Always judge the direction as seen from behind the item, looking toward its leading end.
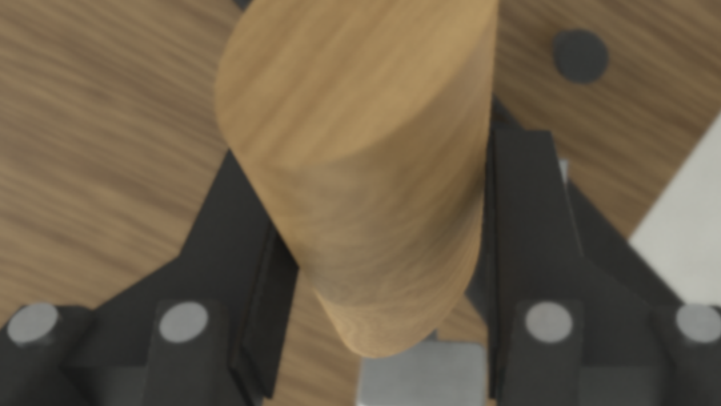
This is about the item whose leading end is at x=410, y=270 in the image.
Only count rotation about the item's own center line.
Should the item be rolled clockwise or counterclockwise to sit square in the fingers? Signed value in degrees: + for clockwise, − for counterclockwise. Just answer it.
-32

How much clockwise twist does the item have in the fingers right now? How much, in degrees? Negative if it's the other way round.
32

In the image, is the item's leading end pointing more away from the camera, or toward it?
away
